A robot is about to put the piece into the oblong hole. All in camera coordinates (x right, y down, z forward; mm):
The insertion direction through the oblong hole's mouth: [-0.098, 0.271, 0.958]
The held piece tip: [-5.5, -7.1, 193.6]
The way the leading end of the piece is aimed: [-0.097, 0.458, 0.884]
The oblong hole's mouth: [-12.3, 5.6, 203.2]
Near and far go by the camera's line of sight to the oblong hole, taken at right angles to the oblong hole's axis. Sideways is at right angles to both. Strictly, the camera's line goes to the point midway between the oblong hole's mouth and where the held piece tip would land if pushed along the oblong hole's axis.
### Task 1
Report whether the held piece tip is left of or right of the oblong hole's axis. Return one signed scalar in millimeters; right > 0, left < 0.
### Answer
4
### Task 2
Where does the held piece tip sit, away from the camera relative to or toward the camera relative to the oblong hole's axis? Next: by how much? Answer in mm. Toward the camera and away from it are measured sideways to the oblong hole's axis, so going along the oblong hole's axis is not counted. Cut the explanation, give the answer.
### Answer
away, 10 mm
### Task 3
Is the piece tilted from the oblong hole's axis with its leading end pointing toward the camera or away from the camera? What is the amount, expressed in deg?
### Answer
toward, 11.4°
